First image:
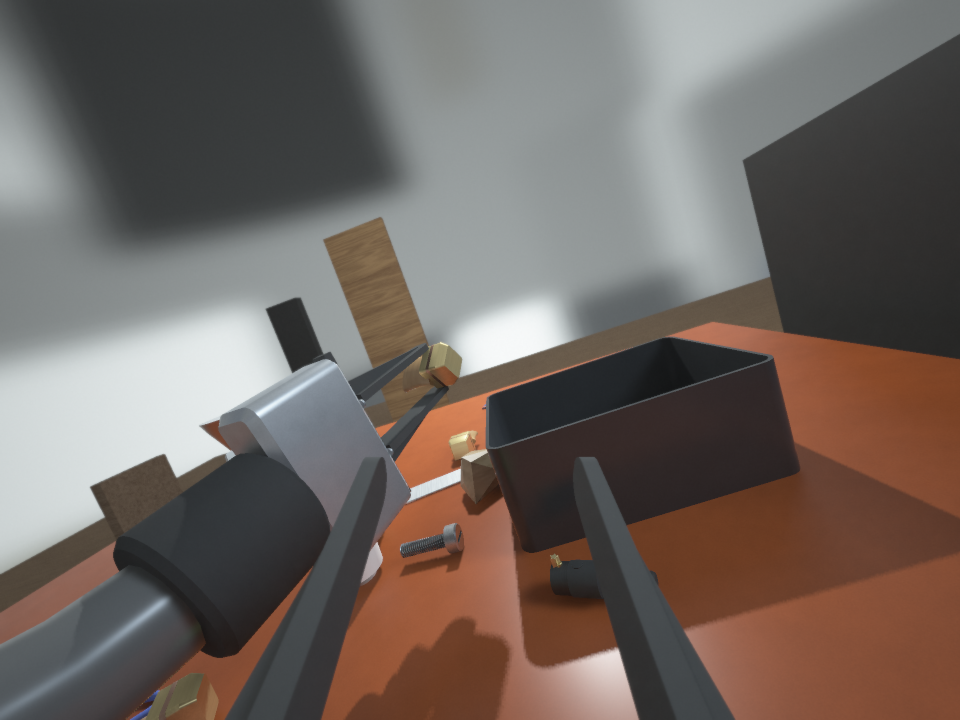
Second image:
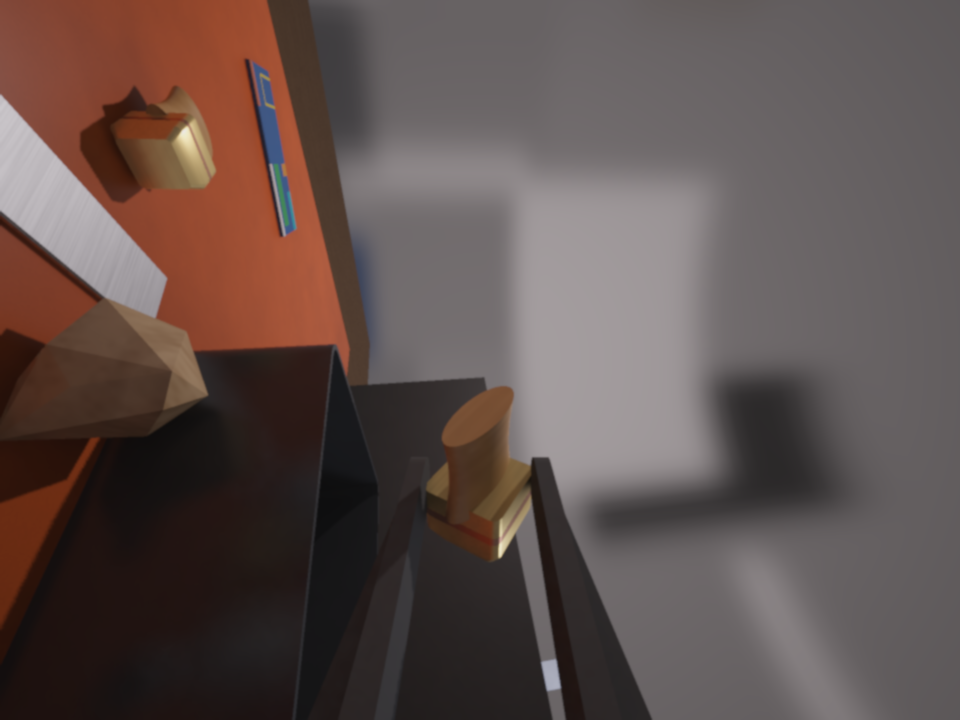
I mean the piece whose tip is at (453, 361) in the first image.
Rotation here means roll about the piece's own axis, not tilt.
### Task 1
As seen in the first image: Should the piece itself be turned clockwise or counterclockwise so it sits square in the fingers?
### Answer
clockwise

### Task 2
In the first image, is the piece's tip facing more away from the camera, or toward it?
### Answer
toward

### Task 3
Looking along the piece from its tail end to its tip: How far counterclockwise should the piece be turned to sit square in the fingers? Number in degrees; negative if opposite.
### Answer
+30

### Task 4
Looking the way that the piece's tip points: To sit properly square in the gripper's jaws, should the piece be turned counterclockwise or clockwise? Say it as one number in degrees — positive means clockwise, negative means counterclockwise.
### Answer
-30
